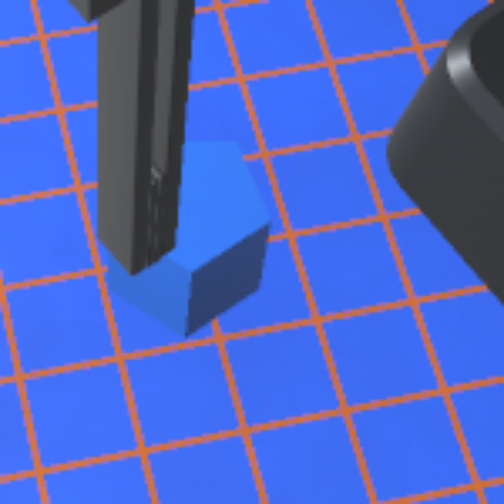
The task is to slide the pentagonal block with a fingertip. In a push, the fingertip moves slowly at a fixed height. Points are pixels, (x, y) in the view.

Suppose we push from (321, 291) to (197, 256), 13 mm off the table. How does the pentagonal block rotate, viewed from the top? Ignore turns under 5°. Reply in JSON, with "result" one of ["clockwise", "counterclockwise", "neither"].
{"result": "neither"}
